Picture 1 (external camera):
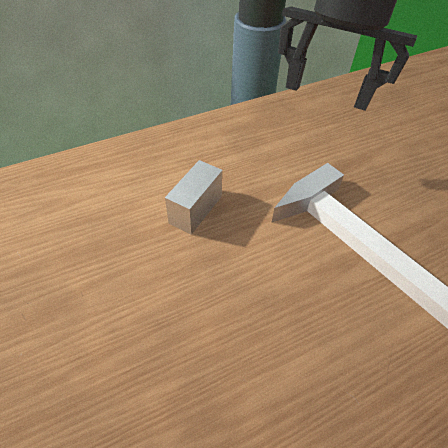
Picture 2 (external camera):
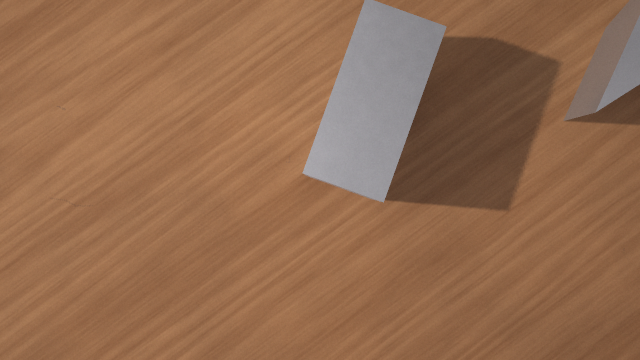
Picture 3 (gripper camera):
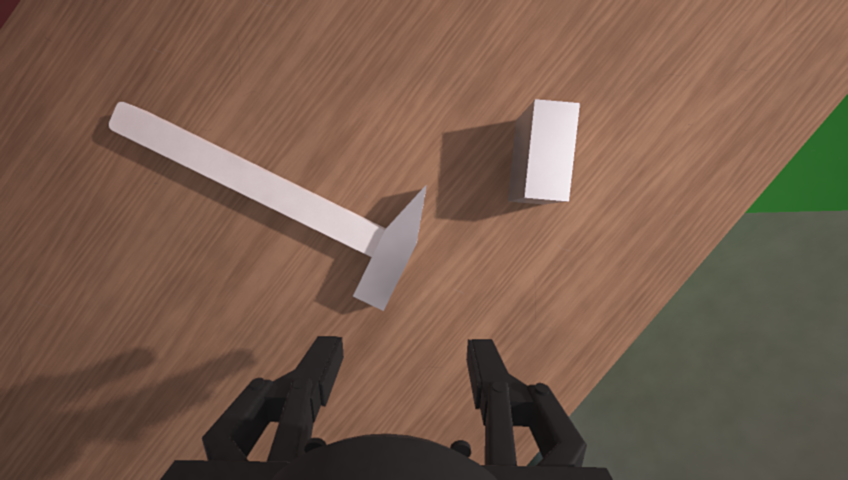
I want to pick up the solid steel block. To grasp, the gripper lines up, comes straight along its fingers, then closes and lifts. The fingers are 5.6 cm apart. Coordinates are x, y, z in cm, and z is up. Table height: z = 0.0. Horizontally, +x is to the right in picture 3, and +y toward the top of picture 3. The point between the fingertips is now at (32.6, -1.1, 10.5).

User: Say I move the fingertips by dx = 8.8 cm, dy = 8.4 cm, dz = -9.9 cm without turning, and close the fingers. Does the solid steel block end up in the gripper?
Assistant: Yes

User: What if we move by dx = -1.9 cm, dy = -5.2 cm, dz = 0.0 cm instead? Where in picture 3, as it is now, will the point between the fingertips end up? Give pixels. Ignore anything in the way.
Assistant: (363, 458)

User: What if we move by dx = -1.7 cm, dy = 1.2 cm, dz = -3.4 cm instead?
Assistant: (378, 302)
